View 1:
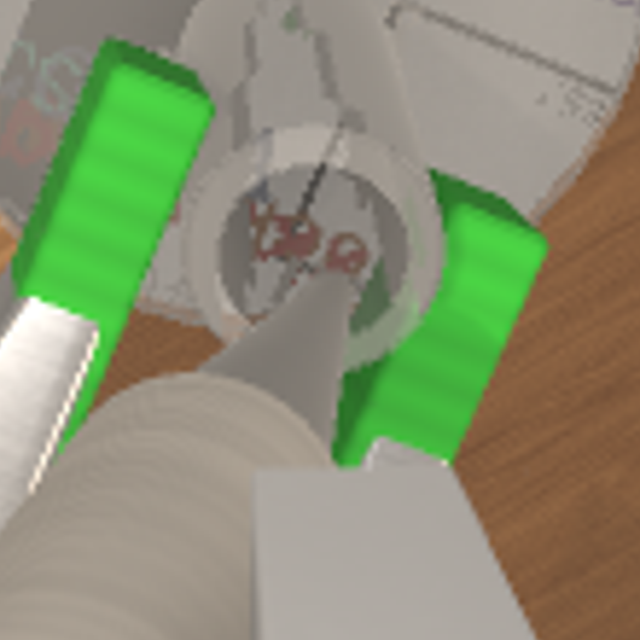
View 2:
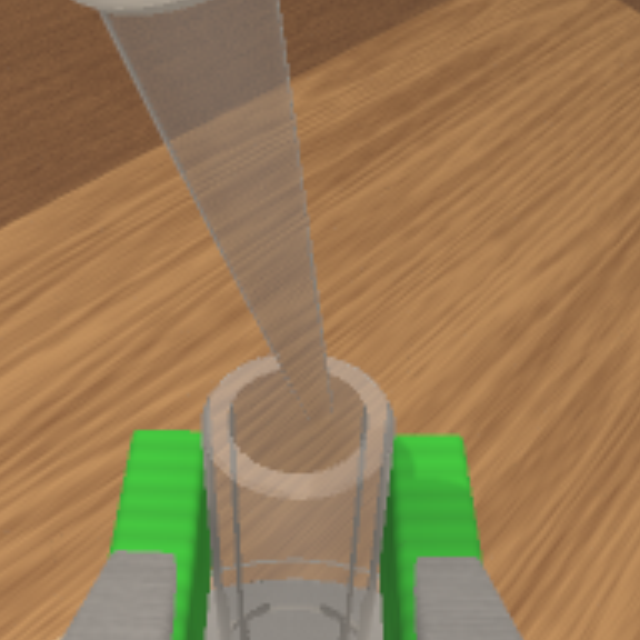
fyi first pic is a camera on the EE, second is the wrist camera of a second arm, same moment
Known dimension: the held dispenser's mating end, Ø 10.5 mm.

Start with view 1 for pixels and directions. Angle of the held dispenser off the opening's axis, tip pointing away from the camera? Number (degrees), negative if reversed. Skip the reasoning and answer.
+7

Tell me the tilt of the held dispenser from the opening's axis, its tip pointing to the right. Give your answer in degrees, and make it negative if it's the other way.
+11

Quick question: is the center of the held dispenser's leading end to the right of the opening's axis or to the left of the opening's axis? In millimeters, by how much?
right, 1.0 mm

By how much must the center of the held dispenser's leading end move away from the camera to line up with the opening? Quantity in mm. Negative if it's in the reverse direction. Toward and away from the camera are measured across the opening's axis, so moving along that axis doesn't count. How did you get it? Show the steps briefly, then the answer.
View 1: tip at [335, 287], opening at [313, 255]
View 2: tip at [319, 413], opening at [298, 418]
Let g be the gap along the axis, d the offset away from view 1's camera, and s the offset to the right in view 1
s ≈ 1.0 mm
In view 1 it looks 2.0 mm out along the axis: 0.34 g + 0.94 d - 0.01 s = 2.0
In view 2 it looks 0.4 mm out along the axis: 0.65 g - 0.64 d + 0.41 s = 0.4
Solving: g = 1.5 mm, d = 1.6 mm
Answer: -1.6
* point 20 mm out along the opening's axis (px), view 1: [333, 387]
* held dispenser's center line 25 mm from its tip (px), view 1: [257, 419]
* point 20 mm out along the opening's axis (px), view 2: [301, 219]
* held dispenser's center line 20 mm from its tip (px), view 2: [257, 214]
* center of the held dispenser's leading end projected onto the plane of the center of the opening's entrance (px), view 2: [319, 426]
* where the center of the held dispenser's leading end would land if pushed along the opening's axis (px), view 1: [334, 278]

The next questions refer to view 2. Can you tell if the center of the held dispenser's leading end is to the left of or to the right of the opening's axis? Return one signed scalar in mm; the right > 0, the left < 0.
+1.7

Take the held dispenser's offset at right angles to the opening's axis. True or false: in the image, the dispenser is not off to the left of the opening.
True
